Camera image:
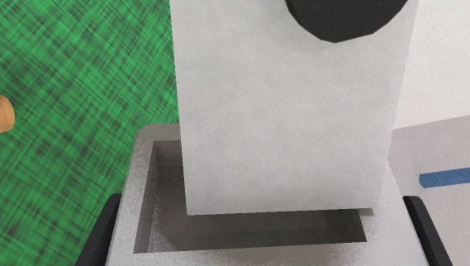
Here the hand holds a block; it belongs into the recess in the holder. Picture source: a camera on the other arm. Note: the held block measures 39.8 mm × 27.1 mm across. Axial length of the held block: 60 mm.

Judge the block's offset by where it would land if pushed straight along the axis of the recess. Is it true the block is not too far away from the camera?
No

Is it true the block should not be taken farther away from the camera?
Yes

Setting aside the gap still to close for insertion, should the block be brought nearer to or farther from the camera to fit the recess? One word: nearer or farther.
nearer

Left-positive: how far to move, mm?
7 mm
